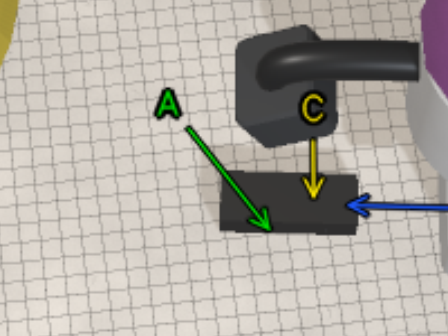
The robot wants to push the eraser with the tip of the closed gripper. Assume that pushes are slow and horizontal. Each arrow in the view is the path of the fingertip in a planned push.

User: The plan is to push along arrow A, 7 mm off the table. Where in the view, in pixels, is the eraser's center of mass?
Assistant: (288, 203)

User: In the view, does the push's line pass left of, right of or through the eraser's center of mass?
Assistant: Left of it

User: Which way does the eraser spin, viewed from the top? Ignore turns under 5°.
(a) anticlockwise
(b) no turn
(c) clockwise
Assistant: a
